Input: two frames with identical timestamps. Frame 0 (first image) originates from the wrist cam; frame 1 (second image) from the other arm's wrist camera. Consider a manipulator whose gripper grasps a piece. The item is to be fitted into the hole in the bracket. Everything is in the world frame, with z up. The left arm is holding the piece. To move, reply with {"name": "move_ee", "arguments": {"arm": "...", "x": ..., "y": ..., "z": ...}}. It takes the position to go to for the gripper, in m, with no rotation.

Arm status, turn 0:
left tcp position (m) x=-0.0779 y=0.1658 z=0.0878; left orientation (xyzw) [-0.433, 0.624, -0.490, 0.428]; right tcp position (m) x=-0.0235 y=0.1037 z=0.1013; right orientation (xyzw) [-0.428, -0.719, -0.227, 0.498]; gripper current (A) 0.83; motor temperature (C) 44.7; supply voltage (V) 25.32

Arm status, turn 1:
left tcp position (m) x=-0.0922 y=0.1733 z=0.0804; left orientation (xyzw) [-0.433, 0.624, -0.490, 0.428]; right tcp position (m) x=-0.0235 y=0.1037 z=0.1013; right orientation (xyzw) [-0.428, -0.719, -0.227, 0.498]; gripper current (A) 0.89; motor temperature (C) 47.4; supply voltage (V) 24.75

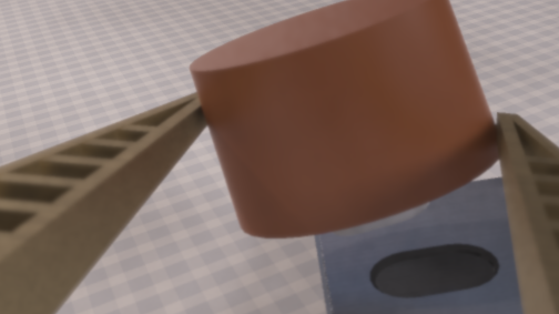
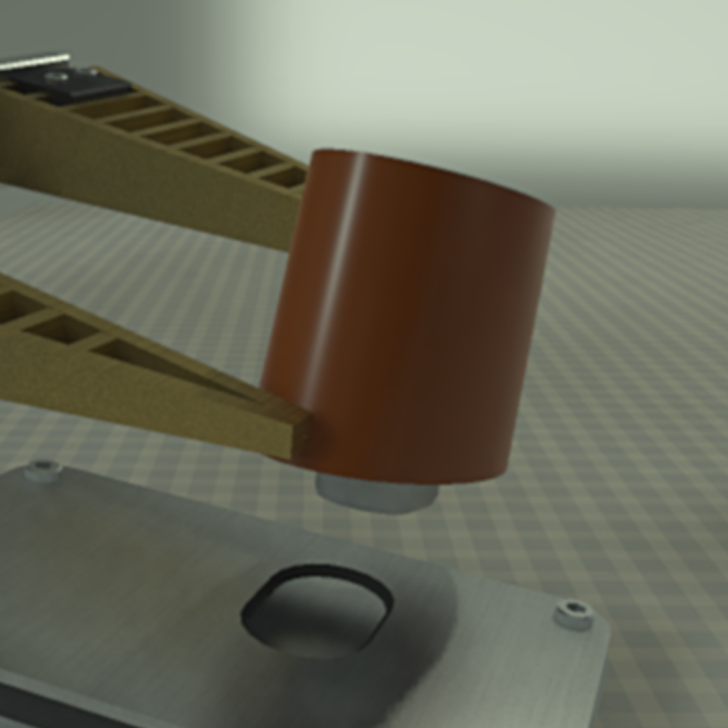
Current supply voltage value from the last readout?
24.75 V
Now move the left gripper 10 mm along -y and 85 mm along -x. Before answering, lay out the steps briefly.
Now at x=-0.0922 y=0.1733 z=0.0804
Move by x=-0.0850 y=-0.0100 z=0.0000
x: -0.0922 - 0.0850 = -0.1772
y: 0.1733 - 0.0100 = 0.1633
z: 0.0804 + 0.0000 = 0.0804
=> {"name": "move_ee", "arguments": {"arm": "left", "x": -0.1772, "y": 0.1633, "z": 0.0804}}
